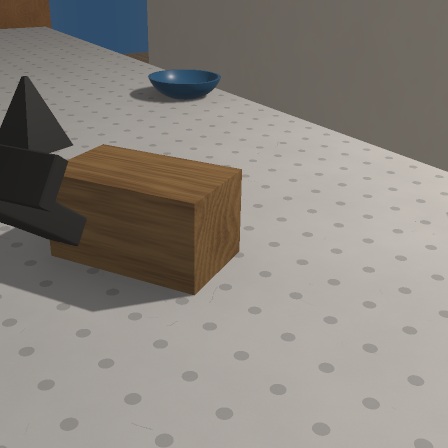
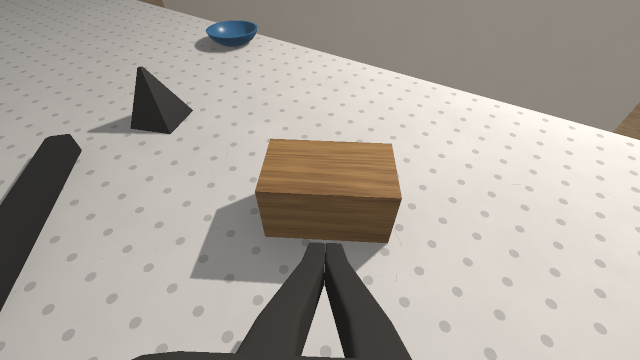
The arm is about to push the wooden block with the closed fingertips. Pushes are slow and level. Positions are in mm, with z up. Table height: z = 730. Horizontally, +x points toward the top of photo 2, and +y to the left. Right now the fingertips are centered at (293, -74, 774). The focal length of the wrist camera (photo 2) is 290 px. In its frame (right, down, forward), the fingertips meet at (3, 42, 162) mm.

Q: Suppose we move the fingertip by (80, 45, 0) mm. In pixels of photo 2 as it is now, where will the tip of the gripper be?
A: (264, 160)

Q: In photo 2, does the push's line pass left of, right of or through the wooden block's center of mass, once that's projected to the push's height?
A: Left of it

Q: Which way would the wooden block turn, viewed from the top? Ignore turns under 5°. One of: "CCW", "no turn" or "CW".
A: CW
